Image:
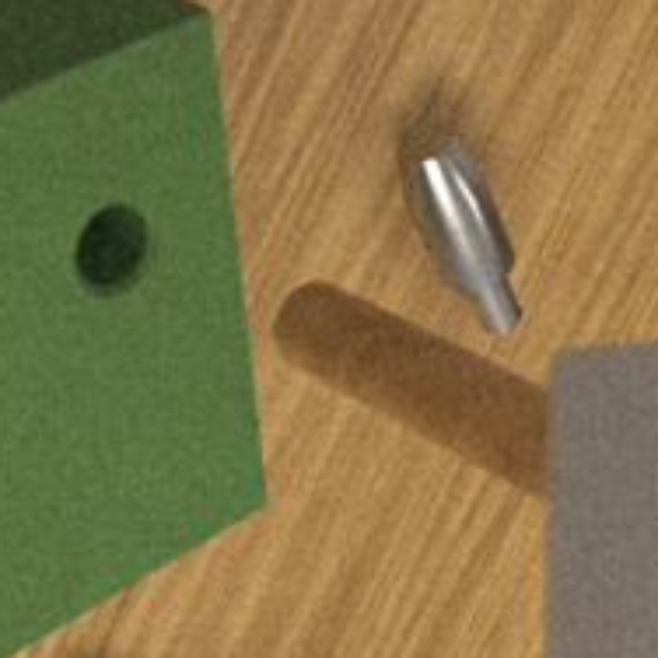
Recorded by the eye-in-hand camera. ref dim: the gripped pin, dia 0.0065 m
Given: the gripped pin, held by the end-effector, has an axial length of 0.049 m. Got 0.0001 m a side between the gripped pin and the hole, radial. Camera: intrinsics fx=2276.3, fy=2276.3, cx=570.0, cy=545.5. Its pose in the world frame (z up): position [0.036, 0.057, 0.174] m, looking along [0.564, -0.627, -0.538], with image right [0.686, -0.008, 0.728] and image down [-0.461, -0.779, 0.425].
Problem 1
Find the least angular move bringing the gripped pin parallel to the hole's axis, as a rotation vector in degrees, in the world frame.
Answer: [8, 6, 0]
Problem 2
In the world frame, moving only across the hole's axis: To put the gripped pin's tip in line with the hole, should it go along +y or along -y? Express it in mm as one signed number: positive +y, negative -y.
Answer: -2
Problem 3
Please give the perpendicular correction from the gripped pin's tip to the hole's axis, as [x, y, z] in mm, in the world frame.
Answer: [-1.2, -1.9, 0.0]
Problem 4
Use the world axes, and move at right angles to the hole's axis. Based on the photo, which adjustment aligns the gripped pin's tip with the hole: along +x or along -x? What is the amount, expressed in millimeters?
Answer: 1 mm -x
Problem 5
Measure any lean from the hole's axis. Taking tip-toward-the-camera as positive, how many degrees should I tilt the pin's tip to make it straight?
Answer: 10 degrees
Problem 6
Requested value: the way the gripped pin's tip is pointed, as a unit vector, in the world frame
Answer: [0.10, -0.14, -0.98]
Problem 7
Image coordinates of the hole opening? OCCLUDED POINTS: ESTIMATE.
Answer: (117, 248)
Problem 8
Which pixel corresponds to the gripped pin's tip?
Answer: (311, 325)
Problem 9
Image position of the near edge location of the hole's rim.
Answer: (88, 232)
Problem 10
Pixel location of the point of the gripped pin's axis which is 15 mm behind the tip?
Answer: (440, 390)
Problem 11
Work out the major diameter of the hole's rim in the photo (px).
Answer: 89
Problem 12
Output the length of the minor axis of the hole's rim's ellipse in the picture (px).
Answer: 65
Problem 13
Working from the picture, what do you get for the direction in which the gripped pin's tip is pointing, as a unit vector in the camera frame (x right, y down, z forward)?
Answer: [-0.64, -0.36, 0.68]
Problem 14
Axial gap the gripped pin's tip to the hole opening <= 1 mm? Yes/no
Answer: No
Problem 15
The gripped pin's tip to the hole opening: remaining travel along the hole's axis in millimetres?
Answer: 21 mm
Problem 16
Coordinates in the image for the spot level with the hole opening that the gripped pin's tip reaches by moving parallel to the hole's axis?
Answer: (126, 221)
